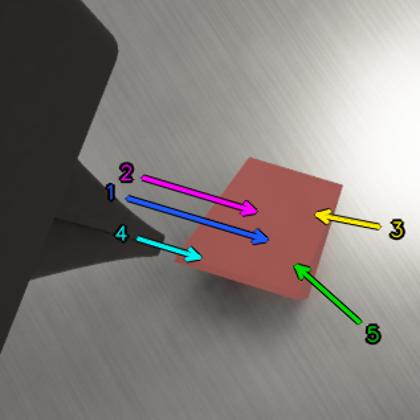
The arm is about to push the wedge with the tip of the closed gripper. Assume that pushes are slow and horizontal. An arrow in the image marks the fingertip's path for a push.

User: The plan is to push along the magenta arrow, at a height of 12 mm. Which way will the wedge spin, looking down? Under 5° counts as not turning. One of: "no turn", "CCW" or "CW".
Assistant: CW
